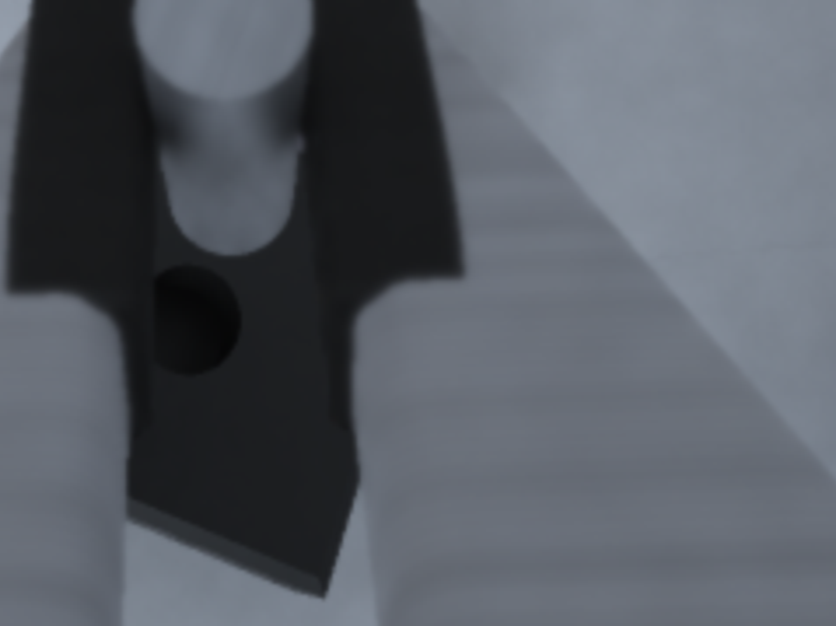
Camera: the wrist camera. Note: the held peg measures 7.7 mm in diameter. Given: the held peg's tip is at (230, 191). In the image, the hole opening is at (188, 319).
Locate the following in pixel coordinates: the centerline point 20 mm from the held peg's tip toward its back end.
(226, 91)
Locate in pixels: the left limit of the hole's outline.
(136, 318)
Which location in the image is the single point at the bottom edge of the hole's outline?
(188, 375)
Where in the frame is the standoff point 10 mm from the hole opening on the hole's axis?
(201, 303)
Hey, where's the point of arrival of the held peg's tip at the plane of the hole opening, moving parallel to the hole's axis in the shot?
(176, 280)
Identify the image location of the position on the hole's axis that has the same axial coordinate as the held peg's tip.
(248, 243)
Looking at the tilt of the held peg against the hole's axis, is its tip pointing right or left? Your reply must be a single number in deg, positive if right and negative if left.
8
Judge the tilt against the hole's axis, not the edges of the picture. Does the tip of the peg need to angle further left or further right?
Further left
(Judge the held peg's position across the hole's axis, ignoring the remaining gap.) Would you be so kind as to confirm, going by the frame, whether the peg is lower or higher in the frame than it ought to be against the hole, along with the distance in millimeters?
Higher, 3.1 mm
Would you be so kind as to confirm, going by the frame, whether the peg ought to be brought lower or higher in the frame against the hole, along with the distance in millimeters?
Lower, 3.1 mm
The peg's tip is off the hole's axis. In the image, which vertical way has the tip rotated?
Down
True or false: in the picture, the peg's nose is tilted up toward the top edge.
False
